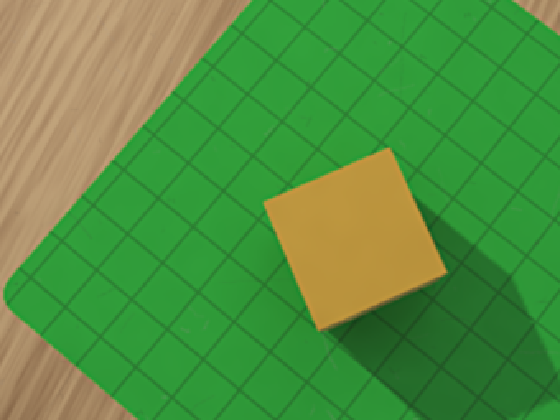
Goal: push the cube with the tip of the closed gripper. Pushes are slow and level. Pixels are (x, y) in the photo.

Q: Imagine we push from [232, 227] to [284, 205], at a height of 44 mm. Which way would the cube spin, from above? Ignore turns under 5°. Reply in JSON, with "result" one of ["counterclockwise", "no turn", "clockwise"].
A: {"result": "clockwise"}
